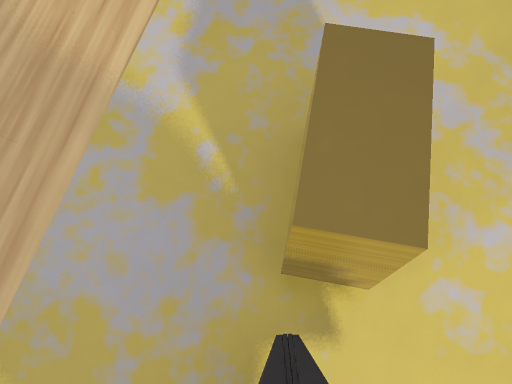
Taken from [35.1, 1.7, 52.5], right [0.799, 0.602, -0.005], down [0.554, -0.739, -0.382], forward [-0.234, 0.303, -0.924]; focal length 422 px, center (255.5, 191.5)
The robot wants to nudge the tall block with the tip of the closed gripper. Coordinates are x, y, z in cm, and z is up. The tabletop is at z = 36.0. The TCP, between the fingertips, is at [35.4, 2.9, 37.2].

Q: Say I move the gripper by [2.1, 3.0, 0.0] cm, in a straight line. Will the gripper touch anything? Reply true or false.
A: false

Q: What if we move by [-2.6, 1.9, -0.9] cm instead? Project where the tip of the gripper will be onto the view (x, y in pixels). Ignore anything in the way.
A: [259, 258]

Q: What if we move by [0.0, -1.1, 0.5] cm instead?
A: [267, 369]
